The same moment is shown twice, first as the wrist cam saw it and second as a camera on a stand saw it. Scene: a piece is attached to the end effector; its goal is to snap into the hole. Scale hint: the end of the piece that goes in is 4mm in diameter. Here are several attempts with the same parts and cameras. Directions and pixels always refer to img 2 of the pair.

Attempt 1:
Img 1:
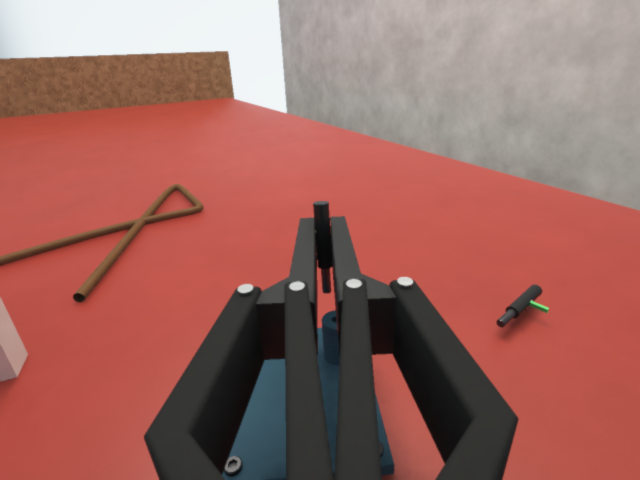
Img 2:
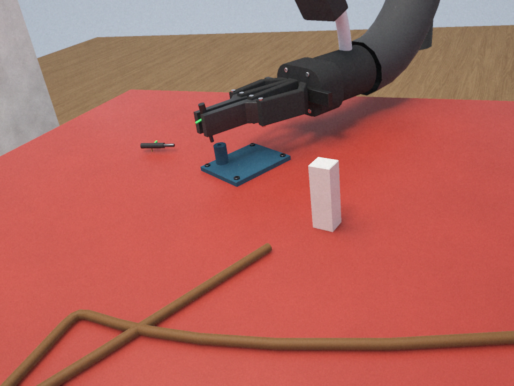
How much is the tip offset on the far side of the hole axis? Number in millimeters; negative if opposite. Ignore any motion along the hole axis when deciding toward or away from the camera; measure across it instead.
-8.0

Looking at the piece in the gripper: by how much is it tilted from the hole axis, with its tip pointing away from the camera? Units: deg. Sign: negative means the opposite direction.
5

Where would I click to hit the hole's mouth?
(219, 144)

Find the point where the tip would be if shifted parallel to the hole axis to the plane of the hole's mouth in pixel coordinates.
(213, 148)

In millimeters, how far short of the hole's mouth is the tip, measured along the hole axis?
7.6 mm

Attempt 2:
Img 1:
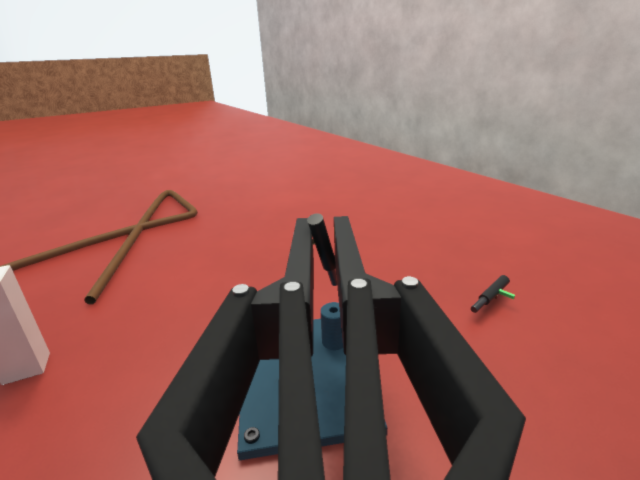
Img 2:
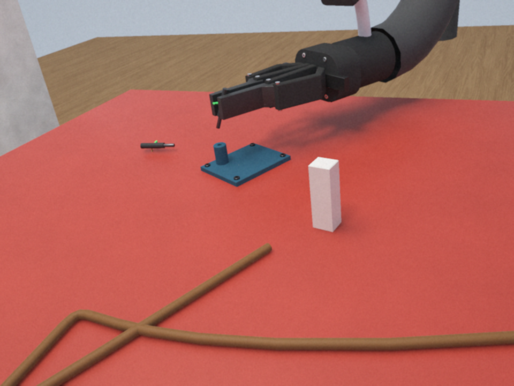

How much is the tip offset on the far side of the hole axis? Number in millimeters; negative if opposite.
1.9

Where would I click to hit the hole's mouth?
(219, 144)

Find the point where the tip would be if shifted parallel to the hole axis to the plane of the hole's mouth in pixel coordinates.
(220, 143)

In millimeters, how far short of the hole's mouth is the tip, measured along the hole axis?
16.9 mm

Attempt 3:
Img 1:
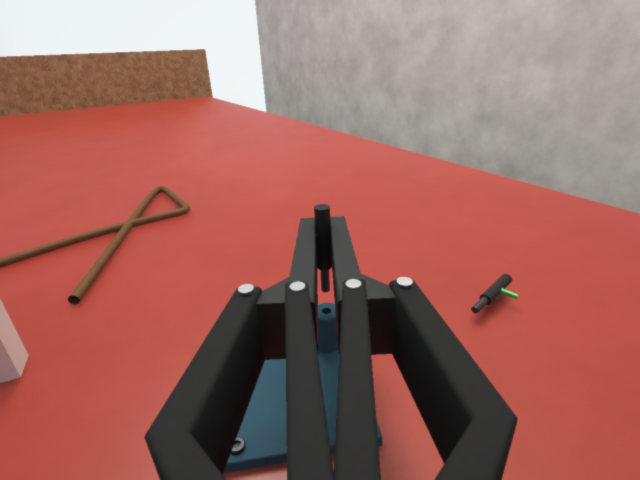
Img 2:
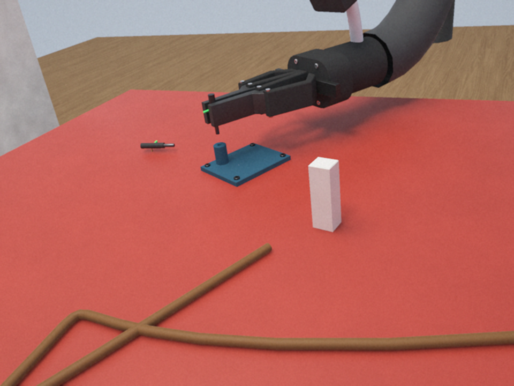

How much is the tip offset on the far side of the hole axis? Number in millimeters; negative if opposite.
0.0

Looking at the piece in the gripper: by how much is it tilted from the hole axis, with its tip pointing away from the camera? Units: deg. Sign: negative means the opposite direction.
0

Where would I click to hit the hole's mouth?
(219, 144)

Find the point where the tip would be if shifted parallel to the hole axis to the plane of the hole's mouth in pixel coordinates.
(219, 144)

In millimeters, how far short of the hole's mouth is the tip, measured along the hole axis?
11.5 mm
